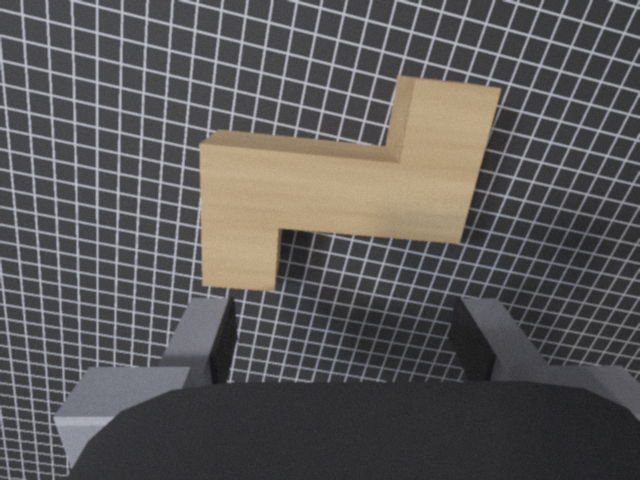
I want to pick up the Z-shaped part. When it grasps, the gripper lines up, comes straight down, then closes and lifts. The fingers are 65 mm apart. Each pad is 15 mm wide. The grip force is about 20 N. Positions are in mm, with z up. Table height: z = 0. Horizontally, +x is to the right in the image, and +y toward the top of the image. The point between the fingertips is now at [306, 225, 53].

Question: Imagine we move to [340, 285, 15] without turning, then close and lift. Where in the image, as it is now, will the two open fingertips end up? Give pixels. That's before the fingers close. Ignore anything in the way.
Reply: [343, 98] and [538, 100]

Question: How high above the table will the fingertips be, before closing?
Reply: 15 mm

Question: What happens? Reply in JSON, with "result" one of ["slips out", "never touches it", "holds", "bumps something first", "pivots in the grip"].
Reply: {"result": "holds"}

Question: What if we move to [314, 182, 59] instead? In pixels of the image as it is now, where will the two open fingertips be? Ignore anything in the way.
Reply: [268, 437] and [462, 436]
